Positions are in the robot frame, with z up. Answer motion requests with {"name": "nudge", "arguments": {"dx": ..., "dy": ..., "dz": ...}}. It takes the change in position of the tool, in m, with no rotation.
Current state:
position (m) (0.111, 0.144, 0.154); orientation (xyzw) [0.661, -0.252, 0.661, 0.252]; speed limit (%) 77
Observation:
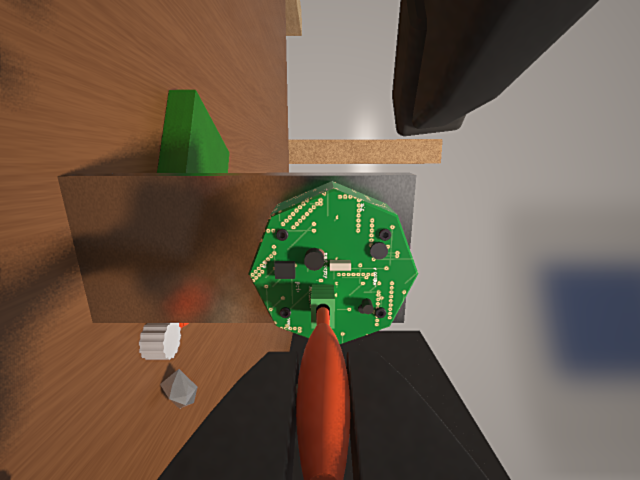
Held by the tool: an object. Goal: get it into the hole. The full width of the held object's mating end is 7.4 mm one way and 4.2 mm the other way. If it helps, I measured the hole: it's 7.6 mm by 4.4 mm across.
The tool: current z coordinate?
0.154
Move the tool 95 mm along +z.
{"name": "nudge", "arguments": {"dx": 0.000, "dy": 0.000, "dz": 0.095}}
